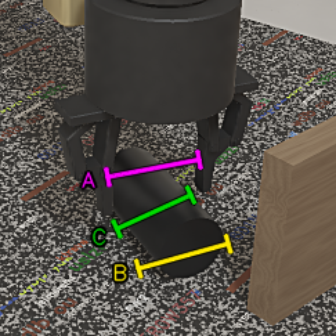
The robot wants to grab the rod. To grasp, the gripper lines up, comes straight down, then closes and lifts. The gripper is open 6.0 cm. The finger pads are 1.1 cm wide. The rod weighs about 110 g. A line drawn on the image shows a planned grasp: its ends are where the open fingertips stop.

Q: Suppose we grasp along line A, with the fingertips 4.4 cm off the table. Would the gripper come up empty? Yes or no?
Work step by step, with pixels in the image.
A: Open fingertips: (107, 177) and (199, 159)
Way in: clear.
Between the pads: nothing. They close 0.3 cm short of it.
Answer: Yes
